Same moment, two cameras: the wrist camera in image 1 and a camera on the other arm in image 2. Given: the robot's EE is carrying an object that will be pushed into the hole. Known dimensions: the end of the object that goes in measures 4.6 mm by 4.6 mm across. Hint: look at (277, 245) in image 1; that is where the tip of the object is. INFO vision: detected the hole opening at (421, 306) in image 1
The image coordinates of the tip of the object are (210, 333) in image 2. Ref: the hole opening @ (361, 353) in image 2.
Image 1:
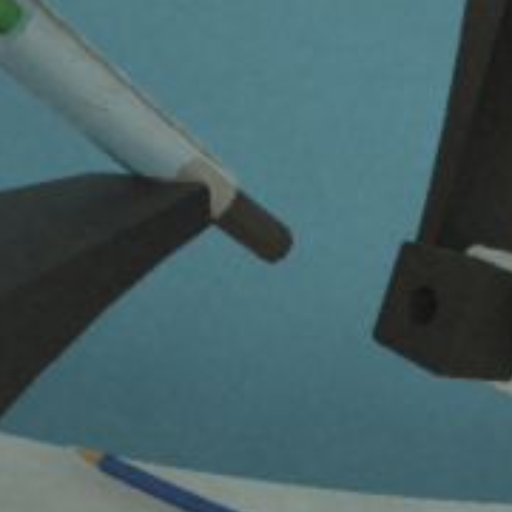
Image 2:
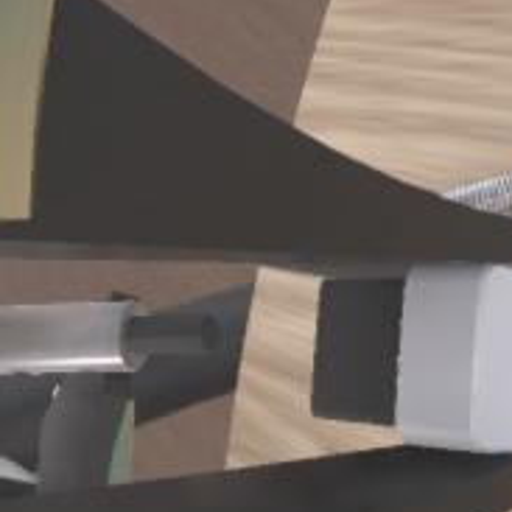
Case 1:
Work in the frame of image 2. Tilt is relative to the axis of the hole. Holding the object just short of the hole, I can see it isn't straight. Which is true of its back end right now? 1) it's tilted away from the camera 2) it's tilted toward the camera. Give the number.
2
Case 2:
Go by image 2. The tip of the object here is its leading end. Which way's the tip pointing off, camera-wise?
Away from the camera.
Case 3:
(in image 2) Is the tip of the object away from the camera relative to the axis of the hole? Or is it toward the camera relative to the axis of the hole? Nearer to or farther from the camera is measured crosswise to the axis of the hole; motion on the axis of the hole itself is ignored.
Toward
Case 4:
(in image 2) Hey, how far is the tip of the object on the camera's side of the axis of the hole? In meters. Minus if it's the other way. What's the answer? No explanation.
0.004
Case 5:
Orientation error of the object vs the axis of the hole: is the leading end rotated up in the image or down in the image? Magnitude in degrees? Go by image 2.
Up, 4 degrees
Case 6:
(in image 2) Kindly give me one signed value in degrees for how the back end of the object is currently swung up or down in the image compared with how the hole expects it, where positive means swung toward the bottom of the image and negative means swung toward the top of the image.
+4°
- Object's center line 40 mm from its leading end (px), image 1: (28, 41)
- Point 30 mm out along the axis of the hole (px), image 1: (234, 271)
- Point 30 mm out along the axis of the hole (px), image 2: (207, 343)
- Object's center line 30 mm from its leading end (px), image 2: (45, 338)
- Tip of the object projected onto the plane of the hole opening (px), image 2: (339, 340)
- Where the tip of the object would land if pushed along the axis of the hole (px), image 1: (424, 277)
